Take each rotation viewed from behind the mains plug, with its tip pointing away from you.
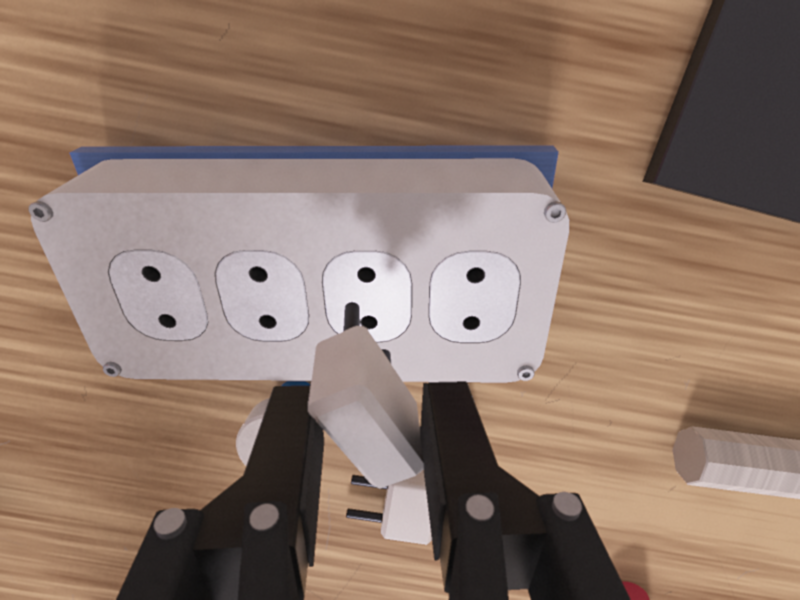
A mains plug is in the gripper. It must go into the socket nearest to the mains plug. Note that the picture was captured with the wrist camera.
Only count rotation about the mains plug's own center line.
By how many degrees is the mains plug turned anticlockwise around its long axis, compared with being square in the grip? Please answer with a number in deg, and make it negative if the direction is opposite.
27.1

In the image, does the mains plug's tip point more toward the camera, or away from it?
Away
